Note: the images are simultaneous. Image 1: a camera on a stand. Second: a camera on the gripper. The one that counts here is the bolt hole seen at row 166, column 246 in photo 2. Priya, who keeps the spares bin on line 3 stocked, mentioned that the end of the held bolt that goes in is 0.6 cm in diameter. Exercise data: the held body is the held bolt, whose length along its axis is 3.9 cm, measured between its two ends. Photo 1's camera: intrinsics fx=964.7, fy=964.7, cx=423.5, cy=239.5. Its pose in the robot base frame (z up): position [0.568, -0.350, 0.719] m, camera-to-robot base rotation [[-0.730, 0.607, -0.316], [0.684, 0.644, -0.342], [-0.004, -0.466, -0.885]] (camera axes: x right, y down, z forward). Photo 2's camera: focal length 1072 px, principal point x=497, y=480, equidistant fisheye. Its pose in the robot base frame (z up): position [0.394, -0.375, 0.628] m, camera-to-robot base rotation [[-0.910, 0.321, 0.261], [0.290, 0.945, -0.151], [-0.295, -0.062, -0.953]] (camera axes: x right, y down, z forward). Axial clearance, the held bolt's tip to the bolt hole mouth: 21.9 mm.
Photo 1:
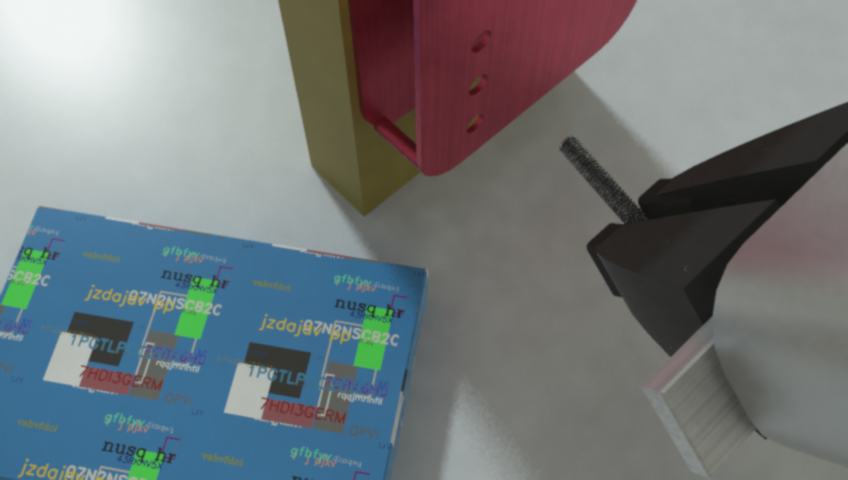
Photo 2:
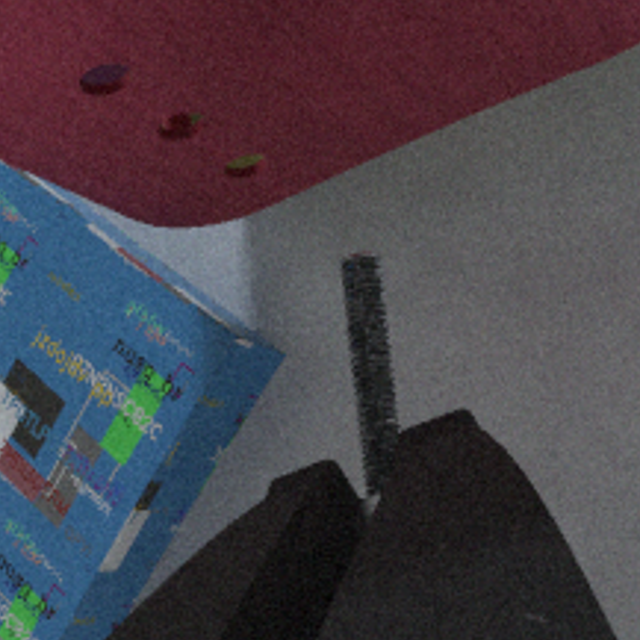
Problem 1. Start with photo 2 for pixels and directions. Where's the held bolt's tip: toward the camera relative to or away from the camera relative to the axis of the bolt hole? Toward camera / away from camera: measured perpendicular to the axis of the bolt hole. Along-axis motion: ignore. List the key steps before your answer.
Photo 2: tip at x=360, y=259, bolt hole at x=246, y=166
Photo 1: tip at x=566, y=142, bolt hole at x=475, y=123
Let g be the gap along the axis, d the offset away from photo 2's camera, and s the offset to the right in photo 2
s ≈ 12.5 mm
In photo 2 it looks 16.4 mm out along the axis: 0.88 g + 0.48 d - 0.02 s = 16.4
In photo 1 it looks -12.3 mm across the axis (down is positive): 0.75 d - 0.66 s = -12.3
Solving: g = 21.9 mm, d = -5.4 mm
Answer: toward

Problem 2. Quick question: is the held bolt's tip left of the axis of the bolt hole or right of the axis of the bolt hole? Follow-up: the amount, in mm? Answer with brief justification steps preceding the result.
Tip at x=360, y=259, bolt hole at x=246, y=166
Gap along the axis ≈ 21.9 mm
Pushed straight in, it lands at x=323, y=127
Its miss has a component of 84.4 px right
Scale that way ≈ 6.77 px/mm
Offset = 84.4 / 6.77 = 12.5 mm
Answer: right, 12.5 mm

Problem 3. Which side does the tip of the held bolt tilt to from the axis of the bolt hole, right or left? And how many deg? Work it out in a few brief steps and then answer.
Tip at x=360, y=259
30 mm back along its center line: x=384, y=472
If it were straight, that would be at x=419, y=463
The difference has a component of 36.1 px left
At about 7.55 px/mm, that's 36.1 / 7.55 = 4.8 mm
Its back end leans asin(4.8 / 30) = 9° that way, so its tip points right
Answer: right, 9°

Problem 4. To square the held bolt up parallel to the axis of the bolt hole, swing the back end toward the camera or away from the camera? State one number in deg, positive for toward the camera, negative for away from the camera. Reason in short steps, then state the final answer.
If it were straight, the held bolt would be seen about 68° from end-on
It's seen about 71° from end-on
Its back end leans 71 - 68 = 3° away from the camera, so its tip points toward the camera
Answer: 3
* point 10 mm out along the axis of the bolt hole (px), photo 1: x=500, y=145
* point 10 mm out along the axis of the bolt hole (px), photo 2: x=260, y=224
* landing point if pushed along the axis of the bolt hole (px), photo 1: x=509, y=95

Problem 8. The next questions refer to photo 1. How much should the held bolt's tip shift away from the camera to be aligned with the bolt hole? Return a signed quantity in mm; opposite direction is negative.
-6.1

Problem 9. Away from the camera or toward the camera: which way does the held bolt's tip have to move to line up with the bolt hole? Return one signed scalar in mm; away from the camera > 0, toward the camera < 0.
-6.1
